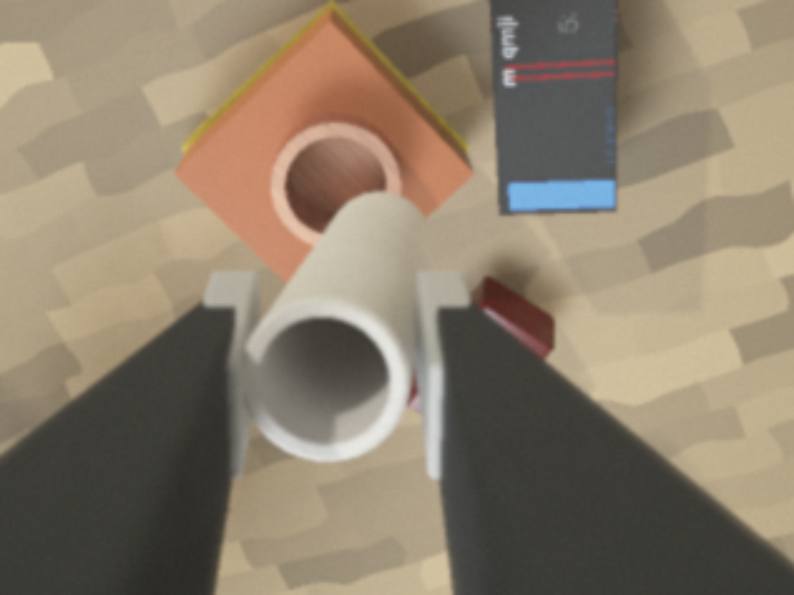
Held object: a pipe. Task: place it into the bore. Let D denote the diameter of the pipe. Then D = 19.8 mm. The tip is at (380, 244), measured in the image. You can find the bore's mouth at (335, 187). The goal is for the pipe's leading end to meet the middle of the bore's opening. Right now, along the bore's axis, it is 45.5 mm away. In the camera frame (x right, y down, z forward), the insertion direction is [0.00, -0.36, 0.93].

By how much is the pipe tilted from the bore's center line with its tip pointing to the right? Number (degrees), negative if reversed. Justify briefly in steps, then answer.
Tip at (380, 244)
50 mm back along its center line: (356, 300)
If it were straight, that would be at (387, 342)
The difference has a component of 31.0 px to the left
At about 6.65 px/mm, that's 31.0 / 6.65 = 4.7 mm
Its rear end leans asin(4.7 / 50) = 5° that way, so its tip points to the right
So: 5
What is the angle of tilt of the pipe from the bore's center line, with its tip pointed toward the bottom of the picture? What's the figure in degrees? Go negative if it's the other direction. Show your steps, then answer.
Tip at (380, 244)
50 mm back along its center line: (356, 300)
If it were straight, that would be at (387, 342)
The difference has a component of 40.7 px toward the top of the picture
At about 6.21 px/mm, that's 40.7 / 6.21 = 6.6 mm
Its rear end leans asin(6.6 / 50) = 8° that way, so its tip points toward the bottom of the picture
So: 8
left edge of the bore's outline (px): (284, 187)
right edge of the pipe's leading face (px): (432, 245)
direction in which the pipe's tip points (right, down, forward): [0.09, -0.23, 0.97]
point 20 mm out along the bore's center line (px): (334, 211)
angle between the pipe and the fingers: 9 deg
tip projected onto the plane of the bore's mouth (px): (375, 183)
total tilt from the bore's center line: 9 deg
